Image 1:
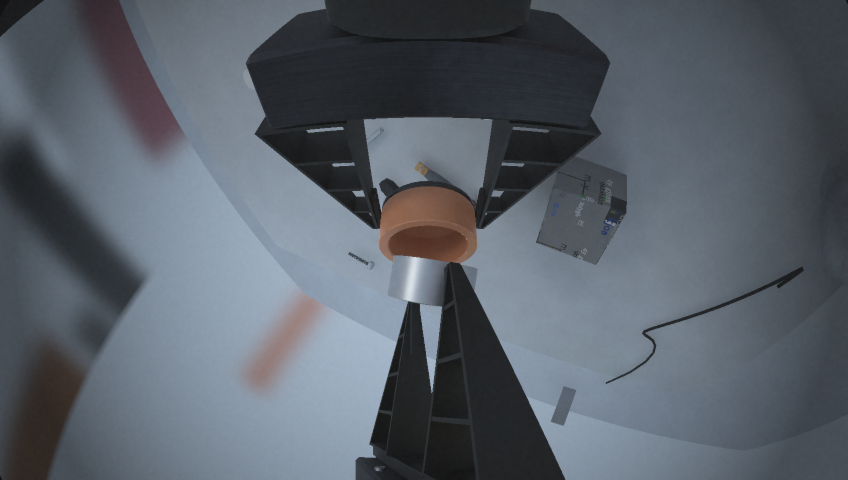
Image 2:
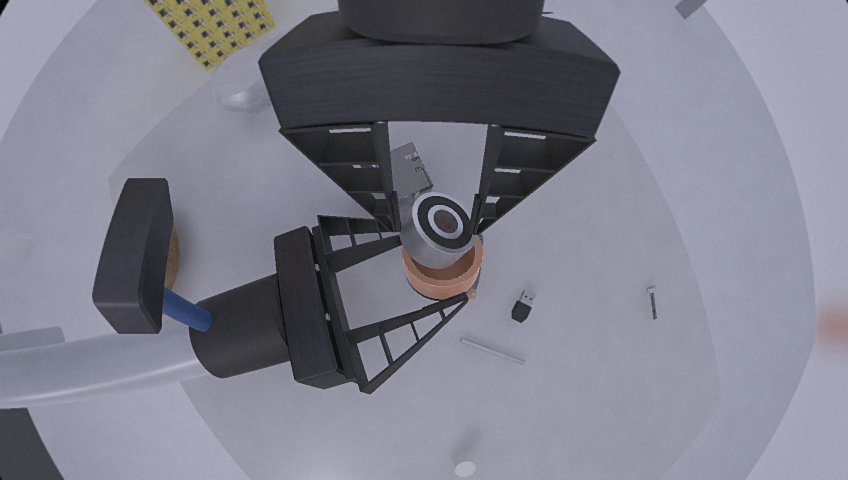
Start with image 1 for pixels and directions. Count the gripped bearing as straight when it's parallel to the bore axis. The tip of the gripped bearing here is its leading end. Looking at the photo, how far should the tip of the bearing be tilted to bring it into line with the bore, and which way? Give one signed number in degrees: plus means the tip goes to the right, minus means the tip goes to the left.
-10°

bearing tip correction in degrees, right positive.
-10

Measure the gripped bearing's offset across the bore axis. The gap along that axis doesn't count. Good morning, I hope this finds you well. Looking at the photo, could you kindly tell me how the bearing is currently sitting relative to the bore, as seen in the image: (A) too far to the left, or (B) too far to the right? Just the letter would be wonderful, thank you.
B

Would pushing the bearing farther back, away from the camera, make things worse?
No

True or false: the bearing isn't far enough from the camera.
True

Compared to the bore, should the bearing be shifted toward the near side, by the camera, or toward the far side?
Toward the far side, 6.2 mm.

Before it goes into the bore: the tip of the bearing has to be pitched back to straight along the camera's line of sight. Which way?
Away from the lens

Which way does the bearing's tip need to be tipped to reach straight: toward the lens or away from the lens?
Away from the lens, by 23°.

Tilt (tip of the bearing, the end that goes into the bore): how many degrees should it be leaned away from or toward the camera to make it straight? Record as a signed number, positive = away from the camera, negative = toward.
23°
